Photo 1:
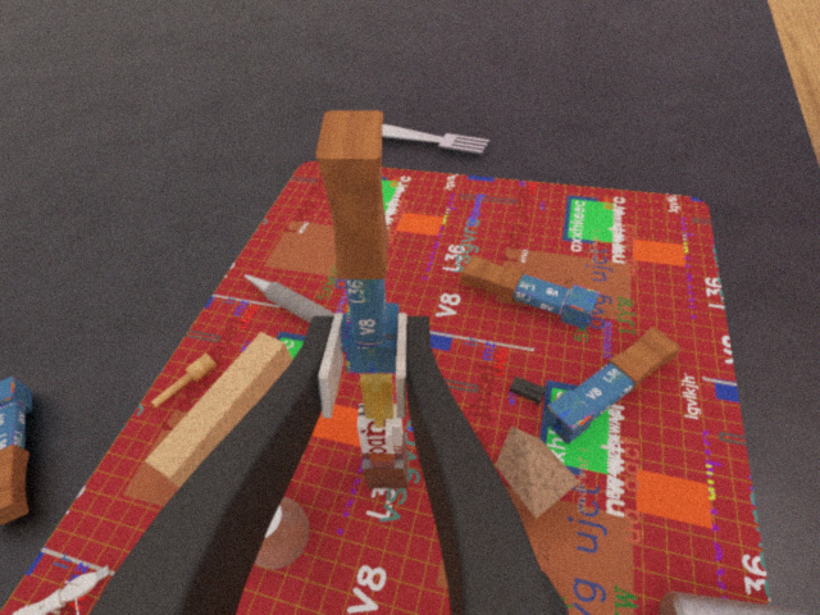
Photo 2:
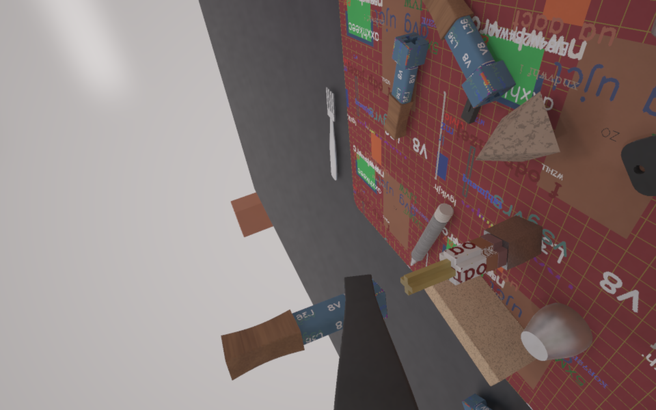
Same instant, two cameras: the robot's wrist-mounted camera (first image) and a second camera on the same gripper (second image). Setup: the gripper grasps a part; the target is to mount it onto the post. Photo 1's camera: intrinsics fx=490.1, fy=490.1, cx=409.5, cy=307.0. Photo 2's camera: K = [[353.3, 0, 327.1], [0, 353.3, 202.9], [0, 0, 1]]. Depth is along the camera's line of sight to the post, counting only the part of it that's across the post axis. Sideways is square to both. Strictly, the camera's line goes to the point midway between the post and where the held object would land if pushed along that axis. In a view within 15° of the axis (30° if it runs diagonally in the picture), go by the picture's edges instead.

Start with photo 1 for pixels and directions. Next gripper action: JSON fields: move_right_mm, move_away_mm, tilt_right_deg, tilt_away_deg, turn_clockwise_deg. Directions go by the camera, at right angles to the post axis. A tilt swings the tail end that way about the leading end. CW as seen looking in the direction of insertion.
{"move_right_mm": 0.0, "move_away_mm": 0.0, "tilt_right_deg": 0, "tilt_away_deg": 0, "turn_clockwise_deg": 0}

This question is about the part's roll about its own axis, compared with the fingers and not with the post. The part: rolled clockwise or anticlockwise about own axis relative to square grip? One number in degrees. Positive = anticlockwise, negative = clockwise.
0
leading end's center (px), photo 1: (373, 351)
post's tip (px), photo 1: (376, 378)
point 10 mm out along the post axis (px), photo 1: (374, 363)
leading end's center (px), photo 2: (378, 296)
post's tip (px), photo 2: (406, 285)
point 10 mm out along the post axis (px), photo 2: (390, 291)
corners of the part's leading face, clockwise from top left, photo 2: (369, 274), (385, 292), (388, 319), (371, 300)
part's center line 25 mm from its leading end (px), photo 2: (334, 313)
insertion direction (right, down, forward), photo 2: [0.92, -0.27, 0.29]
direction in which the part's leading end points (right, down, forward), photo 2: [0.92, -0.27, 0.29]
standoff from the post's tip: 17.1 mm
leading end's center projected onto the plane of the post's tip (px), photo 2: (406, 285)
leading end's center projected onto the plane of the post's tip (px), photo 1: (376, 378)

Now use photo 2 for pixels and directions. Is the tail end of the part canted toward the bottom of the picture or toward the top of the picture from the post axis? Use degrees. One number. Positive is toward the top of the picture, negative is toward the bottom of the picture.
0
